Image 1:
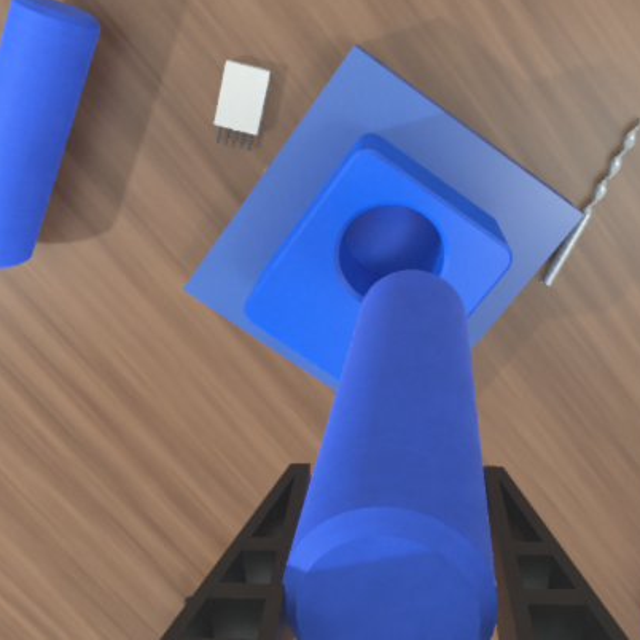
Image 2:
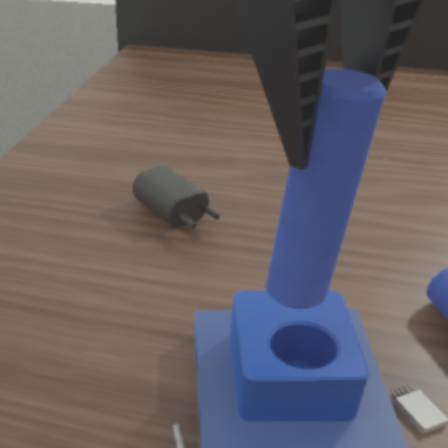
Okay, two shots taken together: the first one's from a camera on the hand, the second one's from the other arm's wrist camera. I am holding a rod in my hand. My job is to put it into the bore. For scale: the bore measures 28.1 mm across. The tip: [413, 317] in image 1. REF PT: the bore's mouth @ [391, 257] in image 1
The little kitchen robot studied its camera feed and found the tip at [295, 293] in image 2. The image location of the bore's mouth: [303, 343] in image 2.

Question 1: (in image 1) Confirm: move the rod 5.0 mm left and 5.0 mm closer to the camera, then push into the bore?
No. Tilt the rod's back end 3.3° right, pivoting on its tip. Then make that move, and guide it straight in.
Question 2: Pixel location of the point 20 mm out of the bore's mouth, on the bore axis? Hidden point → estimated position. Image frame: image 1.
[390, 286]
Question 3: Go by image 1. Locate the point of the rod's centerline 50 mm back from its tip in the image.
[401, 447]
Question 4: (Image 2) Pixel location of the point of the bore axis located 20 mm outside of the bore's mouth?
[311, 306]
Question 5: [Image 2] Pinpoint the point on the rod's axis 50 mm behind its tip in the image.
[324, 174]
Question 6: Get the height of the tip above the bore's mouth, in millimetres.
26.3 mm
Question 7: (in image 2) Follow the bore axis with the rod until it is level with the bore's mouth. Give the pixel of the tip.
[286, 342]
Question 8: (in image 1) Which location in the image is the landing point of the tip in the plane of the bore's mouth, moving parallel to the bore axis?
[410, 274]
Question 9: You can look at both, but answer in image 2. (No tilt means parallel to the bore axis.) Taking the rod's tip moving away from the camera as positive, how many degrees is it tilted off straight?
-1.6°
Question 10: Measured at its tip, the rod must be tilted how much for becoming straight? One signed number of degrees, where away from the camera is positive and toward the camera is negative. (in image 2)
+1.6°
